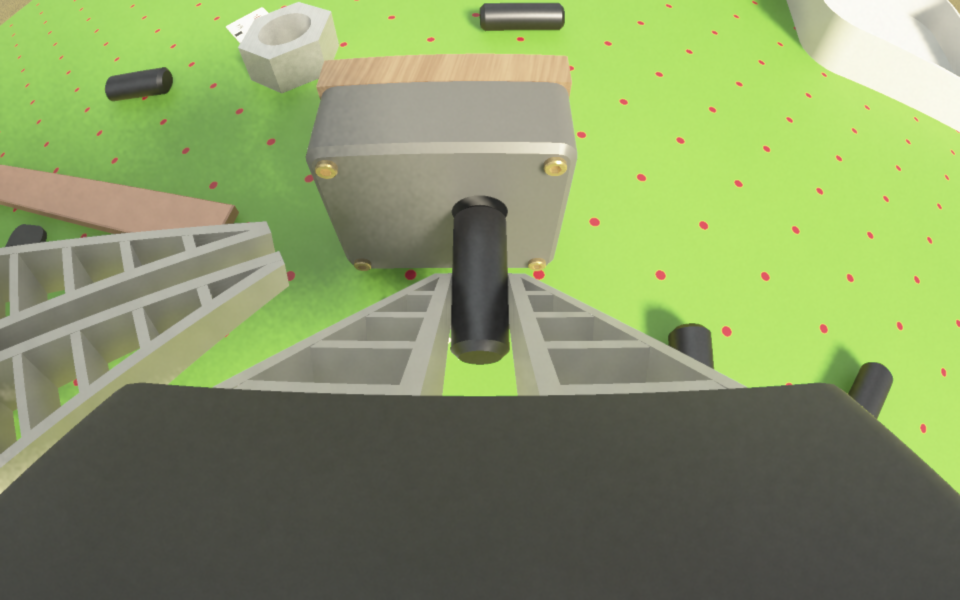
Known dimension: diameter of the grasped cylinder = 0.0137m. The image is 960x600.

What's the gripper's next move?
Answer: It's lined up and straight, so guide it straight in.

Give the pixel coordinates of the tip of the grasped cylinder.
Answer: (479, 215)

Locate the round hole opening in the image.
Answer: (479, 212)

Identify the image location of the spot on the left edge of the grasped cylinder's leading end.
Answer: (461, 215)

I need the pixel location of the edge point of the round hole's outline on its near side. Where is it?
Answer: (479, 195)

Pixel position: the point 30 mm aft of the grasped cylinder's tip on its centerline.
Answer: (480, 321)

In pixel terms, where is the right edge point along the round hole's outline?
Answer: (507, 212)

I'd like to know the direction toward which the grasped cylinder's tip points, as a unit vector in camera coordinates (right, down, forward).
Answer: [0.00, -0.90, 0.43]

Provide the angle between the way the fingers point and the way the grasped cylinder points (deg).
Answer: 46°

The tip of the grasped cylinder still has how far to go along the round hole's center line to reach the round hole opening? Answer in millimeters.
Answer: 1.3 mm

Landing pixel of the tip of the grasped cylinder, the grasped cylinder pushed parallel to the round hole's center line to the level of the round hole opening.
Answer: (479, 211)

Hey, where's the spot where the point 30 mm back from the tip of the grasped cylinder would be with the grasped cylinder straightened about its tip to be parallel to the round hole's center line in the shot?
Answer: (479, 321)

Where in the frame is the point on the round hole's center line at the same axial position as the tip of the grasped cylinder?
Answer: (479, 216)
